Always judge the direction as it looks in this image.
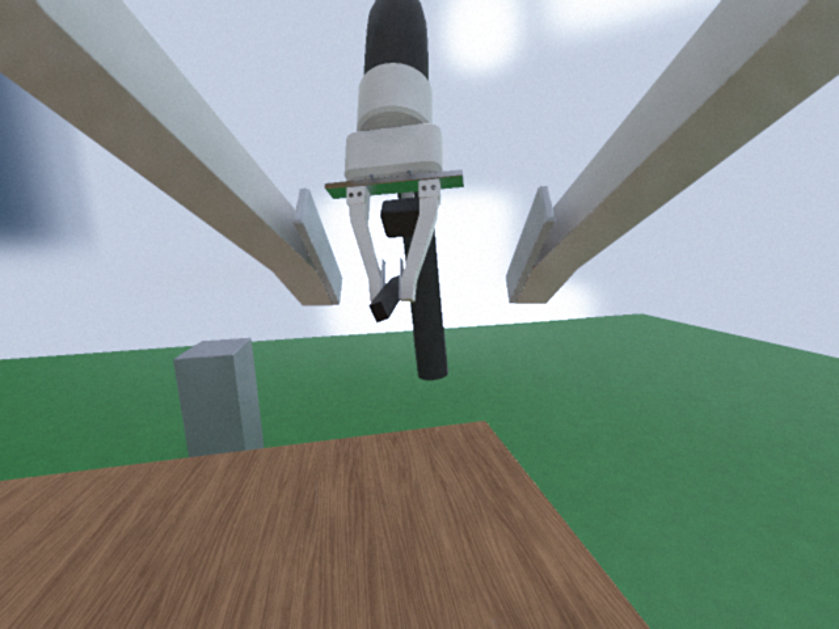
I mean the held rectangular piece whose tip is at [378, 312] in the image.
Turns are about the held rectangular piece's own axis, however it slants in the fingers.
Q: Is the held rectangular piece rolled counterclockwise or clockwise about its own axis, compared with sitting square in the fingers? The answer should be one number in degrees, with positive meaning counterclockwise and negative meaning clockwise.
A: 17
